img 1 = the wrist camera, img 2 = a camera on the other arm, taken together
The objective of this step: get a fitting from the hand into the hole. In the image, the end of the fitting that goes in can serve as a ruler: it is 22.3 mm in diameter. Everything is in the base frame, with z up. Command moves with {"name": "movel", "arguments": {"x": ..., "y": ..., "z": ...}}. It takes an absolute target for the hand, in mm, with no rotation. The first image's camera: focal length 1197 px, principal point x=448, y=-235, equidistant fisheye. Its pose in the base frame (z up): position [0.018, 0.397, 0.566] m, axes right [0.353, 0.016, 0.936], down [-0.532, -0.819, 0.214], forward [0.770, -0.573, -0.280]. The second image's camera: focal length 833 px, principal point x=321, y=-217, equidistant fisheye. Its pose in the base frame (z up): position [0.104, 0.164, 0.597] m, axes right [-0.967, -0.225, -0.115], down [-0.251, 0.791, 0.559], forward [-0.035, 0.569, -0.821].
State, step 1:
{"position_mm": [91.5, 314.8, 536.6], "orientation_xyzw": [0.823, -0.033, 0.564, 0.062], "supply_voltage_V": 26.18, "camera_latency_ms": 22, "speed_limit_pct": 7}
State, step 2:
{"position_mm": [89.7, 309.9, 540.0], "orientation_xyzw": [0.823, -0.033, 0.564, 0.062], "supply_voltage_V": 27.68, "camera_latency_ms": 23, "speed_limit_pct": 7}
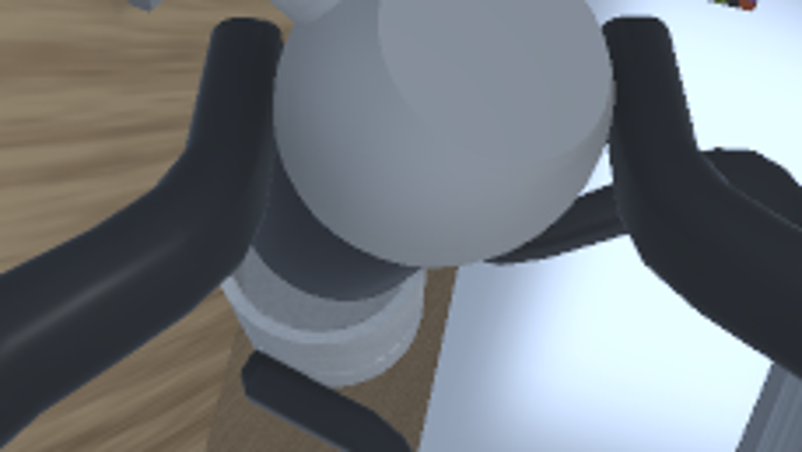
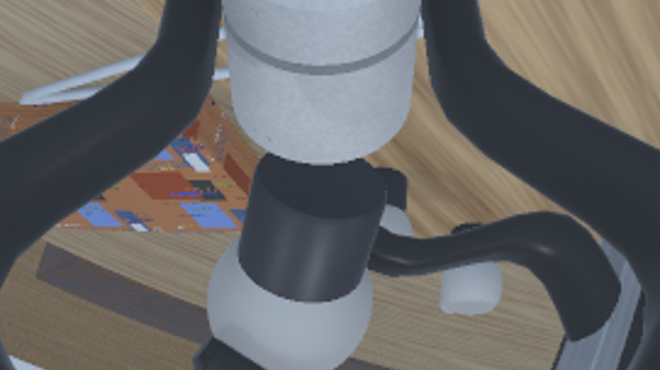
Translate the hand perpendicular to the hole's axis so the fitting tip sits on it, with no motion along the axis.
{"name": "movel", "arguments": {"x": 90.2, "y": 310.4, "z": 536.9}}

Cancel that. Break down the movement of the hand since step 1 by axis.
[-1.8, -4.9, 3.4]

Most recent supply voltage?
27.68 V
